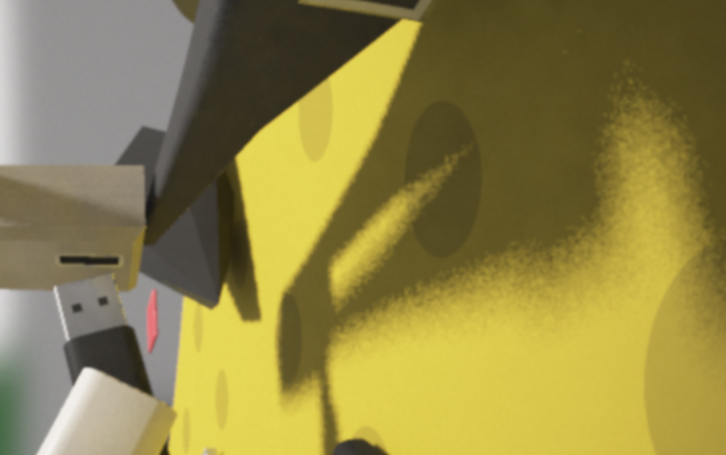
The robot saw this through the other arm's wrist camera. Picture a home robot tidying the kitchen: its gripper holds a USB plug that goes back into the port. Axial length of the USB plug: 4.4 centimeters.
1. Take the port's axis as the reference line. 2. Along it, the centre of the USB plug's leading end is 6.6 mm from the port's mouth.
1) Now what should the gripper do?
Swing the USB plug's back end 16° left and 5° to the far side, pivoting on its tip. Move the USB plug 1.0 mm right and 3.9 mm to the far side. Then slide it straight in.
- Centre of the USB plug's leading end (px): (83, 283)
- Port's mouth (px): (89, 260)
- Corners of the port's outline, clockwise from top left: (58, 255), (119, 256), (119, 265), (60, 264)
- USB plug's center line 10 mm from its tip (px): (96, 328)
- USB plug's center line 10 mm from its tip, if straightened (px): (82, 331)
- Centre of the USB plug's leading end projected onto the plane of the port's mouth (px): (84, 253)
